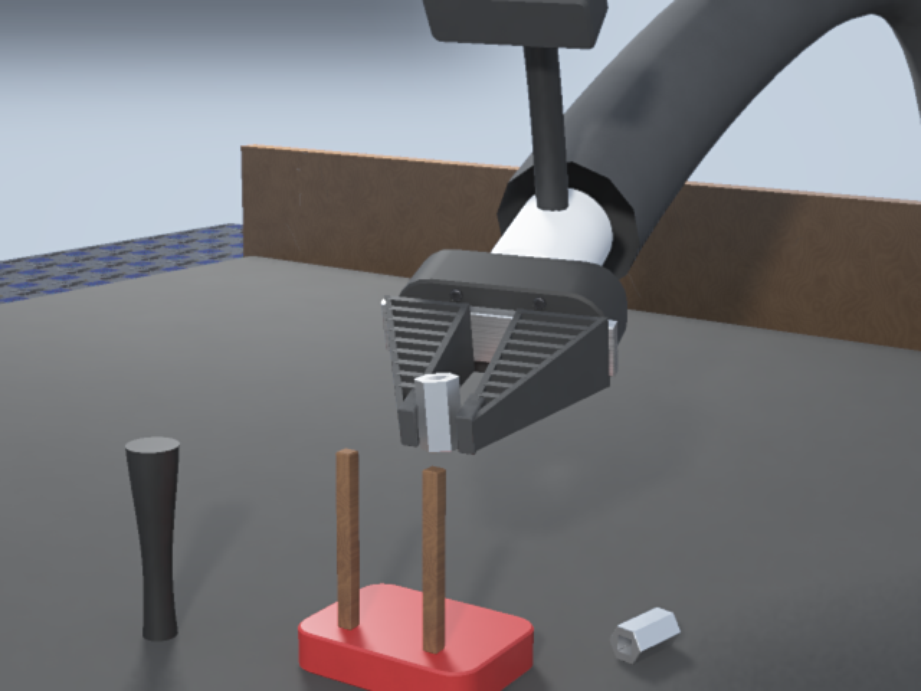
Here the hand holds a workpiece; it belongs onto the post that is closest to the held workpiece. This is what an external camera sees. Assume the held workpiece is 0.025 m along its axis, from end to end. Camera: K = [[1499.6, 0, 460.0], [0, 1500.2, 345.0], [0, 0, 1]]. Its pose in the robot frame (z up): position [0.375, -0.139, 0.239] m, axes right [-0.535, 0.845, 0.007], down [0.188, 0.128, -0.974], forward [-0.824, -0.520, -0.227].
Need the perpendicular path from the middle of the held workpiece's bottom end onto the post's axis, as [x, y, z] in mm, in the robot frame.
[3.3, -1.1, 0.0]
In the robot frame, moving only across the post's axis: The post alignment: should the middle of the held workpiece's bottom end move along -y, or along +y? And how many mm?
-y, 1 mm
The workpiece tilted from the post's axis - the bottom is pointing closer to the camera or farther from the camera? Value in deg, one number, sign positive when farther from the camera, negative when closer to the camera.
-3
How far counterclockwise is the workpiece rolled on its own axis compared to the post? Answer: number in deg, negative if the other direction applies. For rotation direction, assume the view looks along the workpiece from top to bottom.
-2
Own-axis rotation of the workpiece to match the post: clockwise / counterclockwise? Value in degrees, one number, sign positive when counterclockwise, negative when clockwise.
2
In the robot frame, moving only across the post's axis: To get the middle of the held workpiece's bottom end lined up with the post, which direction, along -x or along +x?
+x
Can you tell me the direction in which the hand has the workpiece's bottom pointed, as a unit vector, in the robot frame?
[-0.01, 0.09, -1.00]
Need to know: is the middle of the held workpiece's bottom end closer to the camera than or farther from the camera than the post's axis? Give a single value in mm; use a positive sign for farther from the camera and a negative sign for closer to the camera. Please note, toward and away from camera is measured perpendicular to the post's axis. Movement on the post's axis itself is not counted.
2
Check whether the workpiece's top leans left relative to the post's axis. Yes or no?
yes
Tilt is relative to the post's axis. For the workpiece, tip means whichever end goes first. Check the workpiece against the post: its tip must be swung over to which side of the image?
Left
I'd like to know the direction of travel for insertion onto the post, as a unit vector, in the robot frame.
[0.00, 0.00, -1.00]
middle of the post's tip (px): (434, 468)
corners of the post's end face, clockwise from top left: (423, 469), (432, 465), (444, 468), (436, 472)
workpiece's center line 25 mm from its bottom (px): (436, 379)
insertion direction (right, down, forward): [-0.01, 0.97, 0.23]
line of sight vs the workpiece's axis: 76°
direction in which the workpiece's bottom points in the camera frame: [0.07, 0.98, 0.18]
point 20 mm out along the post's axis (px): (434, 414)
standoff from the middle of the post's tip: 7 mm
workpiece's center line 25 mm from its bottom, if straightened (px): (442, 379)
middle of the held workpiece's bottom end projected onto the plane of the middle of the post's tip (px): (441, 467)
